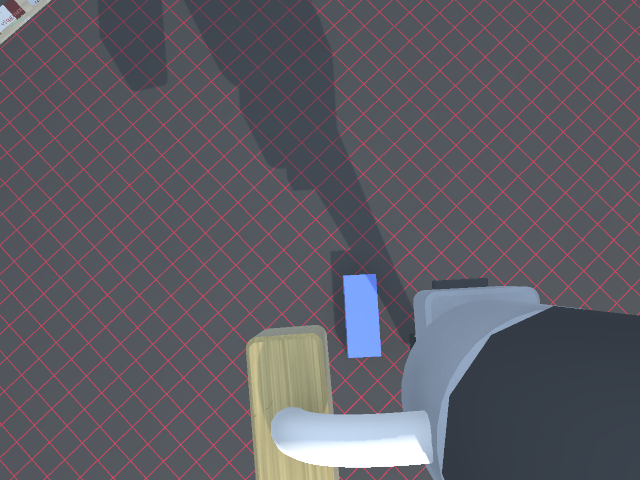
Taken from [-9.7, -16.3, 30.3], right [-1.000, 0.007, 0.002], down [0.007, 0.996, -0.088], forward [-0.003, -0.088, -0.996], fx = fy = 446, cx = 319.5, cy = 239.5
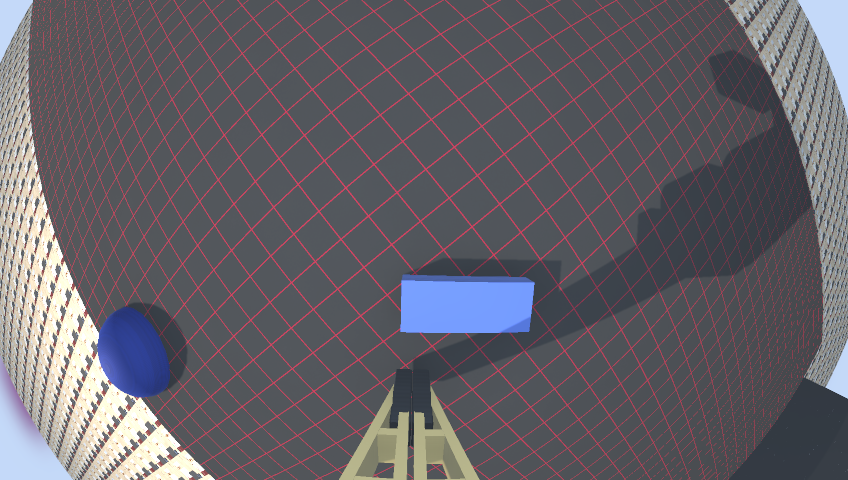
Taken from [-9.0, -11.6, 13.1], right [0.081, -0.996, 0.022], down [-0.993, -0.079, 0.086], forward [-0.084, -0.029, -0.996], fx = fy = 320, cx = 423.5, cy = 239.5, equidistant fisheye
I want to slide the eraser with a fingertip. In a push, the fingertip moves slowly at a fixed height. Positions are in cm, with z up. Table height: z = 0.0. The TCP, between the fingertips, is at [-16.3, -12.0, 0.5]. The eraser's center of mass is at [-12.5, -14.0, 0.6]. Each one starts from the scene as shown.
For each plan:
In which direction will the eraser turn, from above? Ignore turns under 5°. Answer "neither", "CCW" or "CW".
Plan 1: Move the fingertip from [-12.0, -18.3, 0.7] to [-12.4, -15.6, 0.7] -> neither
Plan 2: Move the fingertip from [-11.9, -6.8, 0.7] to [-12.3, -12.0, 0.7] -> neither
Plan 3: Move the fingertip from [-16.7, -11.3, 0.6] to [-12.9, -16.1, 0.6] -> CCW
